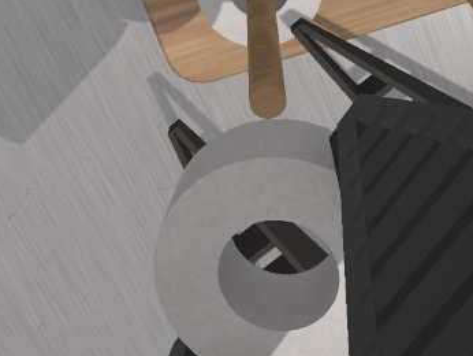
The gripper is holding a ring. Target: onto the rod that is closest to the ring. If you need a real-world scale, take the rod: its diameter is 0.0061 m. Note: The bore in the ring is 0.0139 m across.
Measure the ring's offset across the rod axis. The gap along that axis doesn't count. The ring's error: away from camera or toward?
Away from the camera.
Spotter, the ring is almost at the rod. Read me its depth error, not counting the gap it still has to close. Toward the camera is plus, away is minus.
-0.7 mm
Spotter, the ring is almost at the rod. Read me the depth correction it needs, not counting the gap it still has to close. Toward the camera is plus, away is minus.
+0.7 mm
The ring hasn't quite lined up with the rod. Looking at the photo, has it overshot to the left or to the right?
It has overshot to the right.
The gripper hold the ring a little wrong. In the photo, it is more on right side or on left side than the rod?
Right side
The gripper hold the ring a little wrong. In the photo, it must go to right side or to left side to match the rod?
Left side
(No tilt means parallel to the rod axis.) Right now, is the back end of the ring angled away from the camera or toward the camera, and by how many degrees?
Toward the camera, 7 degrees
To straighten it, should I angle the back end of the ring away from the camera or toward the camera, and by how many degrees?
Away from the camera, 7 degrees
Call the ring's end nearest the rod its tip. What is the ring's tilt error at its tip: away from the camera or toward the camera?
The tip is off by 7° away from the camera.
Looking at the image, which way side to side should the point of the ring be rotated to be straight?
Left
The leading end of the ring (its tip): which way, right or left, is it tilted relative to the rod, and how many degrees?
Right, 6°
